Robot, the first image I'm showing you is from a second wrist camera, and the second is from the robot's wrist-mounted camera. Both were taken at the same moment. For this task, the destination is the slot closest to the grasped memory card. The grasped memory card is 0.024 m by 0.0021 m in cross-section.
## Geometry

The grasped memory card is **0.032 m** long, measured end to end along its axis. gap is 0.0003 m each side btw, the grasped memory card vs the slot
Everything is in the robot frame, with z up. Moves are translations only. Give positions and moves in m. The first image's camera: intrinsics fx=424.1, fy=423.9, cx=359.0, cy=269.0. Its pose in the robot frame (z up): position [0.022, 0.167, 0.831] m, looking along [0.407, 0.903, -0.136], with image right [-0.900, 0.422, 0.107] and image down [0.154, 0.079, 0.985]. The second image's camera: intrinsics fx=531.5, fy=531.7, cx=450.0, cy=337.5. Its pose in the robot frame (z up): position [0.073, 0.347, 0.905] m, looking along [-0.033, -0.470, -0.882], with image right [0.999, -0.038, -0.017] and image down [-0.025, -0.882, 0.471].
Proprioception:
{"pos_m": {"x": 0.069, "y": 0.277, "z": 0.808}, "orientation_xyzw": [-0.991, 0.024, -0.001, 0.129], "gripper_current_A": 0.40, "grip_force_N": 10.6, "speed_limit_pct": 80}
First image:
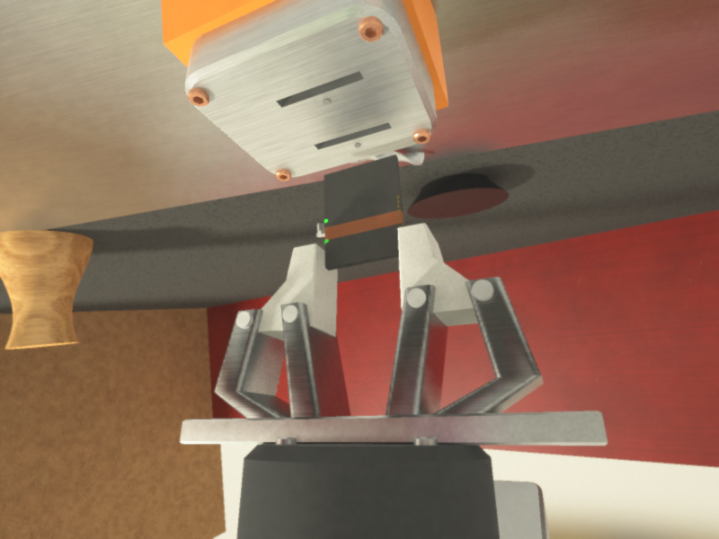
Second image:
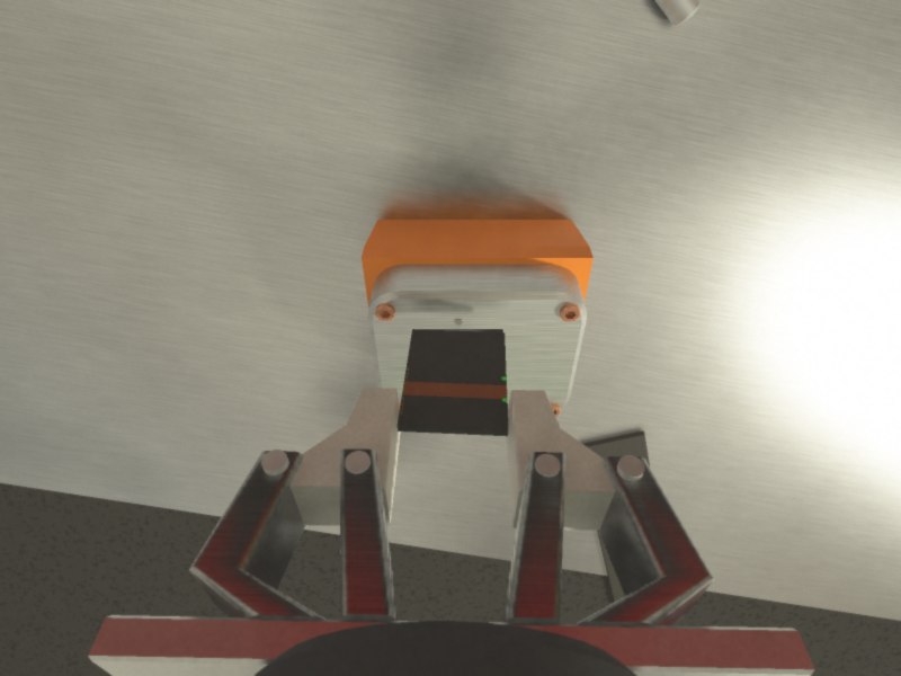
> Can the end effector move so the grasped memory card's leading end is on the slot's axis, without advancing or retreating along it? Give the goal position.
{"x": 0.069, "y": 0.271, "z": 0.807}
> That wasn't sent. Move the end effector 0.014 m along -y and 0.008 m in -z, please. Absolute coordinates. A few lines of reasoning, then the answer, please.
Now at {"x": 0.069, "y": 0.277, "z": 0.808}
Move by {"x": 0.000, "y": -0.014, "z": -0.008}
x: 0.069 + 0.000 = 0.069
y: 0.277 - 0.014 = 0.263
z: 0.808 - 0.008 = 0.800
Answer: {"x": 0.069, "y": 0.263, "z": 0.800}
